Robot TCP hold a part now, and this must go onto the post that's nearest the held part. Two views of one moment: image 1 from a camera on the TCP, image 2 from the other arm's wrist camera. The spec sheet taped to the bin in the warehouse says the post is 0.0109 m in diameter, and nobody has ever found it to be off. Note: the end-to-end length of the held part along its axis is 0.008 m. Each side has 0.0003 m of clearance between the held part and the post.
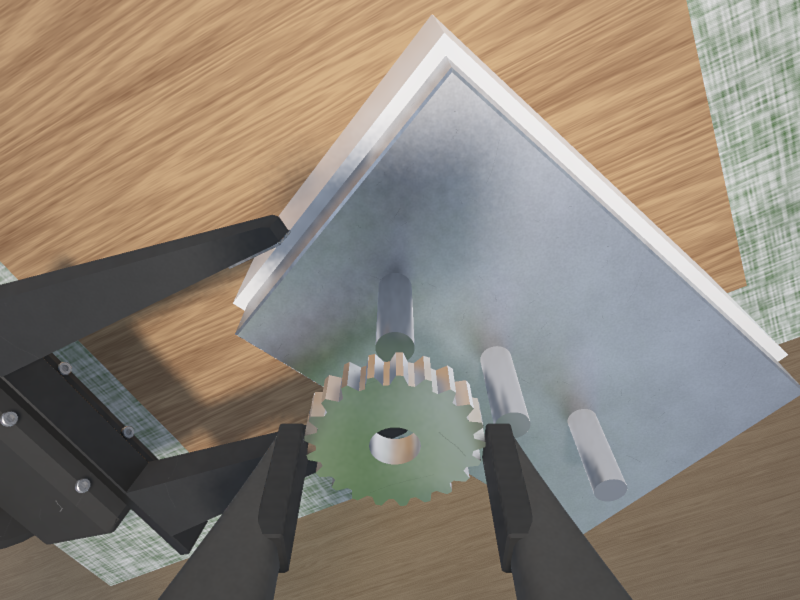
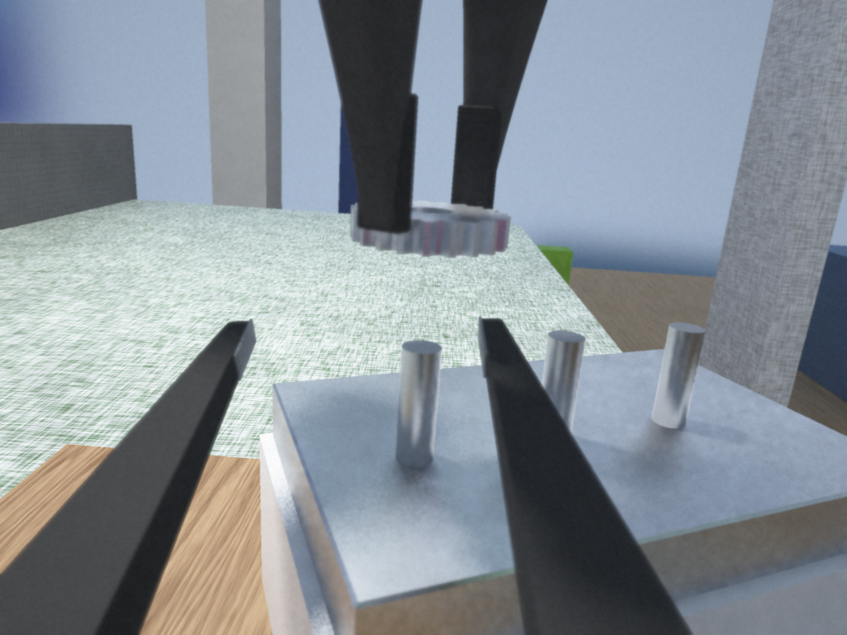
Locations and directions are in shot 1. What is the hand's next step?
It's lined up and straight, so push it straight on.
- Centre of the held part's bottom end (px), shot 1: [394, 421]
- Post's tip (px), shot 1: [395, 348]
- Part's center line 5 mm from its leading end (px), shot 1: [394, 437]
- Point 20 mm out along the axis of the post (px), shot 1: [395, 396]
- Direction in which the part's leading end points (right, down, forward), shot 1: [0.00, -0.52, 0.85]
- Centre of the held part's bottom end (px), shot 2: [428, 241]
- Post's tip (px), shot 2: [421, 346]
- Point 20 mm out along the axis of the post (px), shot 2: [426, 274]
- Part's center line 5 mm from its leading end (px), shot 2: [430, 221]
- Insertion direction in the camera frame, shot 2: [-0.06, 0.95, 0.29]
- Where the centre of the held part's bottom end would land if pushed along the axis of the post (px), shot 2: [421, 346]
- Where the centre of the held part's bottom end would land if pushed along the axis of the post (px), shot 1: [395, 348]
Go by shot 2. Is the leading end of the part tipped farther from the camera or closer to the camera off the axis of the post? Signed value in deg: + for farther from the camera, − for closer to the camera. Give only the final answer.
0
